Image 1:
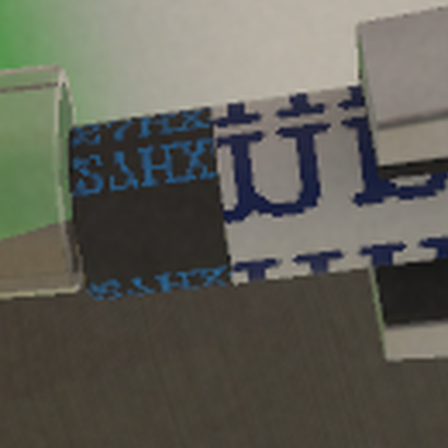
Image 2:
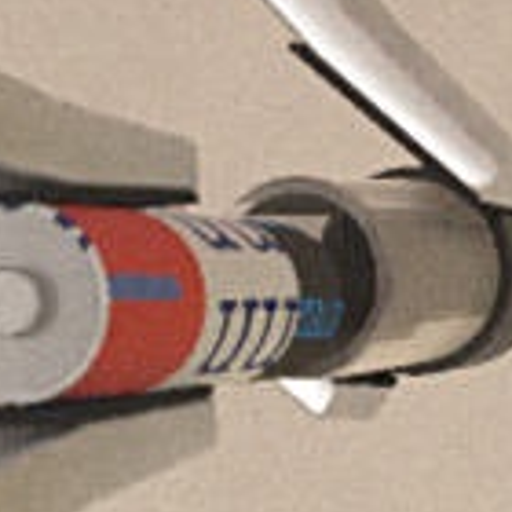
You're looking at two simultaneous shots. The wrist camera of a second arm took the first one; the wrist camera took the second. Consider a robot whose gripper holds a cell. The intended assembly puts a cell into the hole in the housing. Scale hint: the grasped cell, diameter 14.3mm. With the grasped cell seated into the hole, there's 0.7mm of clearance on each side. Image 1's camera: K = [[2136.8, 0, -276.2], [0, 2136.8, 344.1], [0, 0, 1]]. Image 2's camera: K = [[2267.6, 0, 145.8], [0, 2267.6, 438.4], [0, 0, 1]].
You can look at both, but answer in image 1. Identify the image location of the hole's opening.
(71, 178)
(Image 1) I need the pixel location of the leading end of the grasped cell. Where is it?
(79, 214)
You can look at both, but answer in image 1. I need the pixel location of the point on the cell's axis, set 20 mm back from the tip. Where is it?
(333, 180)
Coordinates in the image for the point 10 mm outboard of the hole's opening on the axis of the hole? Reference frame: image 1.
(196, 166)
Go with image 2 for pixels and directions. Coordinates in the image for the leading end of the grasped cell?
(269, 301)
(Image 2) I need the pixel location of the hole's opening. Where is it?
(295, 279)
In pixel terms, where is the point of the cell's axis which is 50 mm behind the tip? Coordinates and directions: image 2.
(14, 302)
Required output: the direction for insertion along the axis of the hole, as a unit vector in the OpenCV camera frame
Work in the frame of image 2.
[0.44, -0.09, 0.89]
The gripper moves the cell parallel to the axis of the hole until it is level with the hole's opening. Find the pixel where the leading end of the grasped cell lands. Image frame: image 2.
(271, 300)
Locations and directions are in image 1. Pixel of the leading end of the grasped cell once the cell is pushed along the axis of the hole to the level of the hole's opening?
(73, 215)
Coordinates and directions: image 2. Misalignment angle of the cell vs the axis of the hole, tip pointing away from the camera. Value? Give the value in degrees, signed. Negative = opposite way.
2
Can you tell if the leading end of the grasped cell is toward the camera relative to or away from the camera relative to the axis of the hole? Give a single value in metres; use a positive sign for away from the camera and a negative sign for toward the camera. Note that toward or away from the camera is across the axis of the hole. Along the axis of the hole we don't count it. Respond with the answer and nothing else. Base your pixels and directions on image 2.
0.0025
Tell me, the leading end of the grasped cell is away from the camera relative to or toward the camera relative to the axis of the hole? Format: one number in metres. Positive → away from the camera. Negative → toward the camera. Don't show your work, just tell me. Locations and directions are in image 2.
0.0025
